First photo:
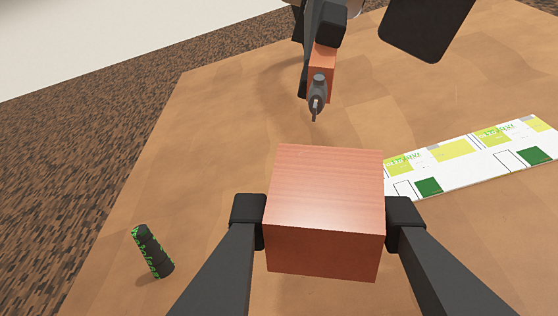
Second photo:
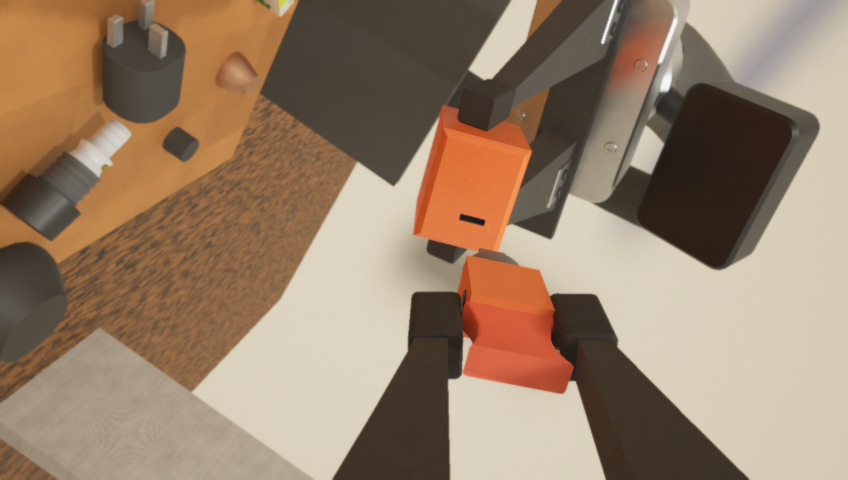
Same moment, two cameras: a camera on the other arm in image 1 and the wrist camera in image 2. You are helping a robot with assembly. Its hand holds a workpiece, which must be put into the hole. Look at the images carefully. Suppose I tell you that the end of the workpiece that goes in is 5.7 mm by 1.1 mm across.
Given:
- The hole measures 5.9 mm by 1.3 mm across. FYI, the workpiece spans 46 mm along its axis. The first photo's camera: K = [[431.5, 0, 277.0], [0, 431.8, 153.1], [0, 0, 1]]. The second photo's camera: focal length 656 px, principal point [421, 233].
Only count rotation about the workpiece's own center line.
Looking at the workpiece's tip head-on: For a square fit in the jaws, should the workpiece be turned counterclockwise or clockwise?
Clockwise
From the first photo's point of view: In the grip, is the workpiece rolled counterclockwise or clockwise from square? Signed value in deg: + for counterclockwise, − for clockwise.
11.7
